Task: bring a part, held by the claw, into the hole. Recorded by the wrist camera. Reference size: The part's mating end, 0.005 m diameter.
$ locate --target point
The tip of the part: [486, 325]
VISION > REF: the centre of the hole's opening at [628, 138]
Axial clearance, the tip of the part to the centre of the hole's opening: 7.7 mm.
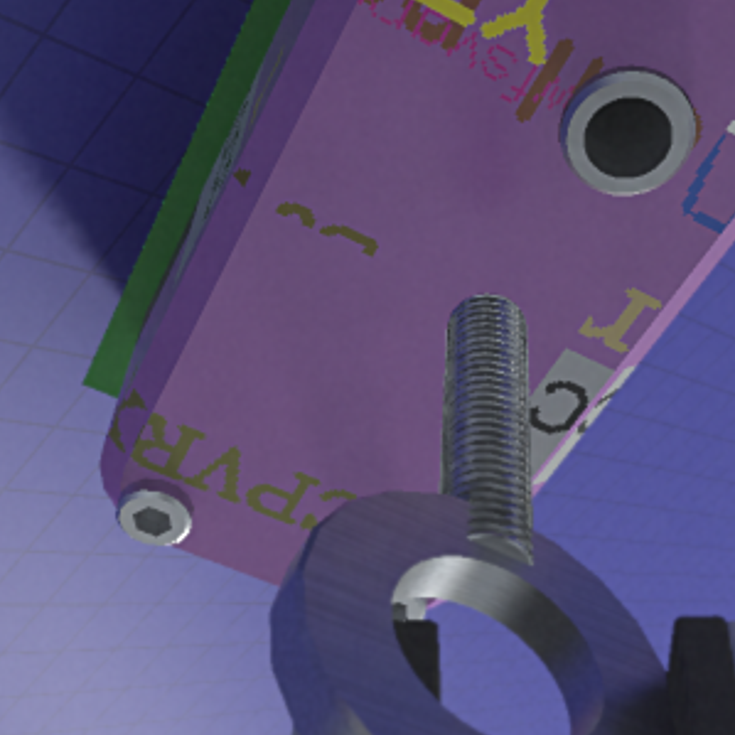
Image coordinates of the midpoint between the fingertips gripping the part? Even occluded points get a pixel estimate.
[553, 651]
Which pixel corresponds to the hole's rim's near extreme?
[627, 97]
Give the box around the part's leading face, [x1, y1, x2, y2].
[448, 291, 525, 358]
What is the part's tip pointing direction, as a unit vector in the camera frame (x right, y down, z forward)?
[0.01, -0.65, 0.76]
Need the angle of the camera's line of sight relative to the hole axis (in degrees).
28°
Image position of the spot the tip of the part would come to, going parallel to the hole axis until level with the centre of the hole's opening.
[488, 257]
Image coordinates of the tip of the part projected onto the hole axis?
[636, 203]
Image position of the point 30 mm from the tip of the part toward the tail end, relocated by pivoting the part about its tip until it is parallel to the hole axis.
[480, 704]
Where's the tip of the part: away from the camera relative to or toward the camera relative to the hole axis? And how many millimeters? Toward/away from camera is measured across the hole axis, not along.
Away, 7.8 mm
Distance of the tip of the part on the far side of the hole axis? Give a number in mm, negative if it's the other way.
7.8
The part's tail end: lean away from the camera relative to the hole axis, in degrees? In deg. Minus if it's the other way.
-3
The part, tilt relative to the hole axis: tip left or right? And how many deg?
Left, 1°
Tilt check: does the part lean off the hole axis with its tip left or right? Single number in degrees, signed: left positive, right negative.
1
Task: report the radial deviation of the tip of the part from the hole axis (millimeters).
12.1 mm
